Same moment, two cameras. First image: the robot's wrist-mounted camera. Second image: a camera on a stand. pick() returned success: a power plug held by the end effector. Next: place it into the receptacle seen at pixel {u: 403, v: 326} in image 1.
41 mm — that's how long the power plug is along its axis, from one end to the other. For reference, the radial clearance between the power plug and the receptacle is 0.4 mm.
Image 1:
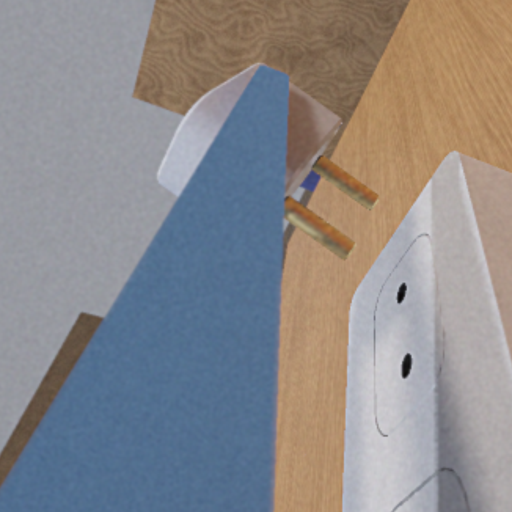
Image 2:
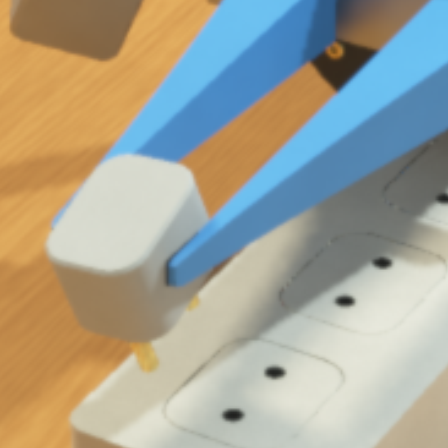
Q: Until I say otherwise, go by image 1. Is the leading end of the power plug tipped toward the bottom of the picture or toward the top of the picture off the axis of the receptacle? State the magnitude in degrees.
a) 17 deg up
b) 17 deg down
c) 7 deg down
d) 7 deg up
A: b
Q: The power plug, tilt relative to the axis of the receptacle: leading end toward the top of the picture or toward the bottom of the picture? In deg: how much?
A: 17 deg down
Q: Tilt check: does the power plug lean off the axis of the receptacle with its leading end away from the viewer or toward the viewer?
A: toward
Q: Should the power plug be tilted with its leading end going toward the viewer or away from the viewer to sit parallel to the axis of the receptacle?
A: away
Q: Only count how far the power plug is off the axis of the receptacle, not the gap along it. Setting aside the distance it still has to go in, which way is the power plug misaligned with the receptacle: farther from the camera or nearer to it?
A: Nearer
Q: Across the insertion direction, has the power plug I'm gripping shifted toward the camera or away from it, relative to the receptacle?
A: It has shifted toward the camera.
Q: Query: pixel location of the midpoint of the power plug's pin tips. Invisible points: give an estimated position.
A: (364, 226)
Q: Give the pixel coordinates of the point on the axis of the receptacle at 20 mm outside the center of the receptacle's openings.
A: (322, 302)
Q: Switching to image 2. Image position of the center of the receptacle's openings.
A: (254, 393)
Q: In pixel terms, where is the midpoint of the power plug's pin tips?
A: (170, 335)
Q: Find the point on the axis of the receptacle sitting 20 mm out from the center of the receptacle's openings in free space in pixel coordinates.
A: (253, 321)
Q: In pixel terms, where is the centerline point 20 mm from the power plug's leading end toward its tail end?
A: (145, 276)
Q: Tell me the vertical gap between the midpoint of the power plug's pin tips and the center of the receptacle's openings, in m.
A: 0.017
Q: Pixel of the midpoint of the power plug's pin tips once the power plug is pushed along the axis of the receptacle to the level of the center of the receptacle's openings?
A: (172, 396)
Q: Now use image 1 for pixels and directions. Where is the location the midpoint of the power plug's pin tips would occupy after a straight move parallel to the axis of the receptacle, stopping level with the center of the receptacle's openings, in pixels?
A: (432, 249)
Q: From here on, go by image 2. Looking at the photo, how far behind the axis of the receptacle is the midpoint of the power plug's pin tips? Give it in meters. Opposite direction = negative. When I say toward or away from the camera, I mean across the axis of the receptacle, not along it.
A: -0.001
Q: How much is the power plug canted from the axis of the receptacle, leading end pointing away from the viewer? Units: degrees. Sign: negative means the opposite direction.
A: 13
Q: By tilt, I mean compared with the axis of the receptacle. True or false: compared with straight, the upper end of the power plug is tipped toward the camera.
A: True
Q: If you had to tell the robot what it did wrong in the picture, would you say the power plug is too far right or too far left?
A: I'd say it's too far left.
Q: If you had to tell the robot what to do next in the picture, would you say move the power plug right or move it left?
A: I'd say move it right.
